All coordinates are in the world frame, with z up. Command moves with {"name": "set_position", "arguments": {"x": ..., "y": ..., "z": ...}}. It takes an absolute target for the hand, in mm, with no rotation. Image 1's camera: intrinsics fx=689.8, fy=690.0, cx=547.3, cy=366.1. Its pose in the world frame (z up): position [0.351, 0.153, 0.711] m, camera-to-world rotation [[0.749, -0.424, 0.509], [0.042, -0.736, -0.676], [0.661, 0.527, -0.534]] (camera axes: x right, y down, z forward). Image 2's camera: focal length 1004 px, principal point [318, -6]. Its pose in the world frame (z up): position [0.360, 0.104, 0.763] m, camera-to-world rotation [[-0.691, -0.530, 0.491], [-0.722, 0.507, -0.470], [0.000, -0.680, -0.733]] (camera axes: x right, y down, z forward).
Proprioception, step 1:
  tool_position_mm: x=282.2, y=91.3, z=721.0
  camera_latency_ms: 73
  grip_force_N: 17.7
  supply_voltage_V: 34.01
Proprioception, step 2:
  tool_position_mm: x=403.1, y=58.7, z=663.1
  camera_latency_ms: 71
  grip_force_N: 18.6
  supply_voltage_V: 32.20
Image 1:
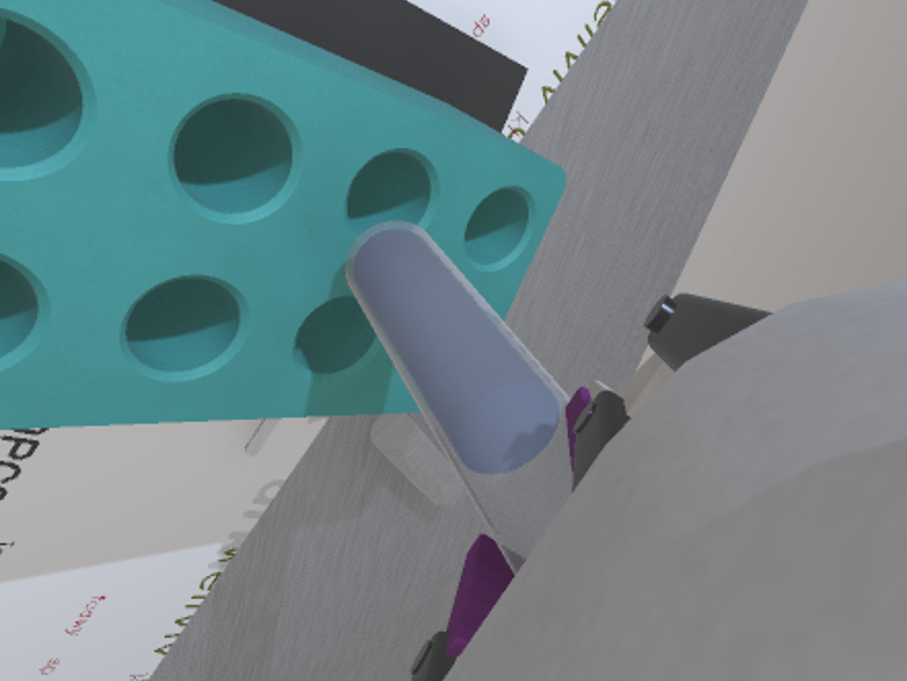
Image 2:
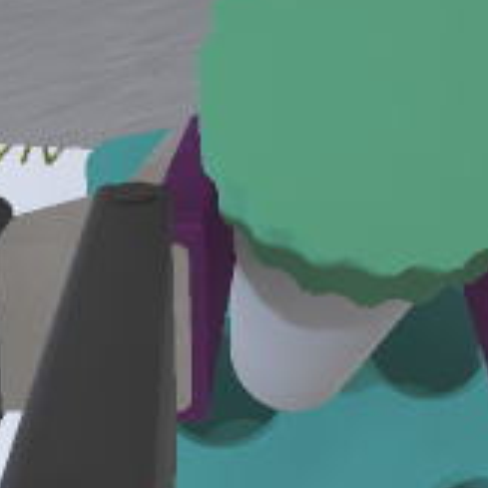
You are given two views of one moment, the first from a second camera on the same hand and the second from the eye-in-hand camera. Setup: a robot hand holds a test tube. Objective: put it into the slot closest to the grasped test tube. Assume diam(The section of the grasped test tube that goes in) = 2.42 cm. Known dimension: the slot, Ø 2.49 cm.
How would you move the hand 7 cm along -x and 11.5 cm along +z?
{"name": "set_position", "arguments": {"x": 333.1, "y": 58.7, "z": 778.1}}
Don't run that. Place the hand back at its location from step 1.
{"name": "set_position", "arguments": {"x": 282.2, "y": 91.3, "z": 721.0}}
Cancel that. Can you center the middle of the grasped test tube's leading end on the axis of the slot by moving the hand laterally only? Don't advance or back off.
{"name": "set_position", "arguments": {"x": 411.0, "y": 69.8, "z": 663.1}}
